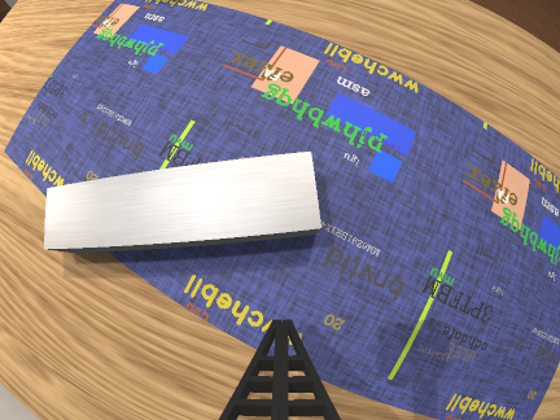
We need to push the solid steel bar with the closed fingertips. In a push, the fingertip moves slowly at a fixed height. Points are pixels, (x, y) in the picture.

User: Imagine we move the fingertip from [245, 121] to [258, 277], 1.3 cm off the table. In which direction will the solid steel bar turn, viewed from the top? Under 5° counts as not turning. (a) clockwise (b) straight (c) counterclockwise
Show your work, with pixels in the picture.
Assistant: In the picture, it goes mostly down.
The center of mass is at [164, 211].
The push's line passes right of the center of mass.
Pushing down, right of the center of mass, turns it clockwise.
Answer: a
